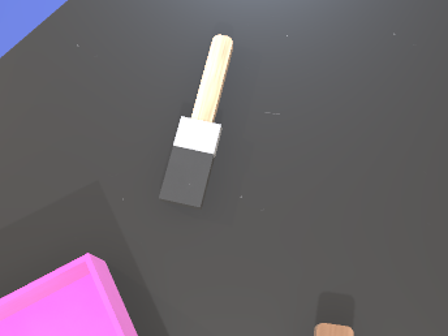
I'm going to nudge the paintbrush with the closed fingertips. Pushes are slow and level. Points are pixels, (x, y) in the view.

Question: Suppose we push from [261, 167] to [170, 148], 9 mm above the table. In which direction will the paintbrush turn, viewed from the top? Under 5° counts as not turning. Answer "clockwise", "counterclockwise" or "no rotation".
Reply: clockwise
